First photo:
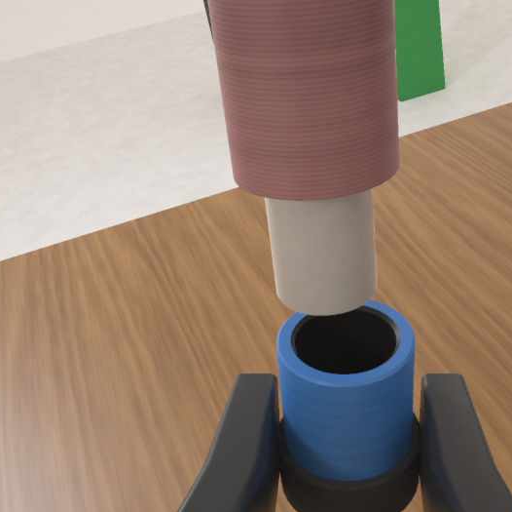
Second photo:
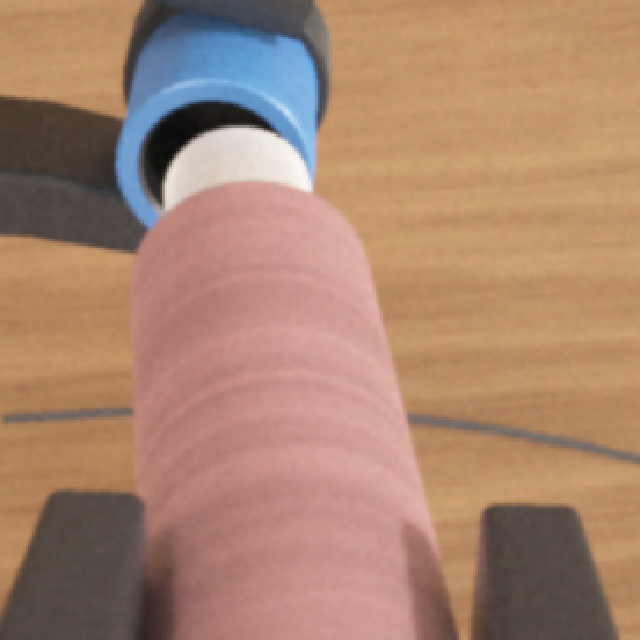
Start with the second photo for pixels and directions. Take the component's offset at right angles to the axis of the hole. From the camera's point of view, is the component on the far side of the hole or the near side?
The near side

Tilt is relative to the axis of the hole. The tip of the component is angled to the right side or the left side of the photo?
It is angled to the left side.

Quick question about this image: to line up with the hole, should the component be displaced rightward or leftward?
It should be displaced leftward.

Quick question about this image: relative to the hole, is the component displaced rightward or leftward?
It's displaced rightward.

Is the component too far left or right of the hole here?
right
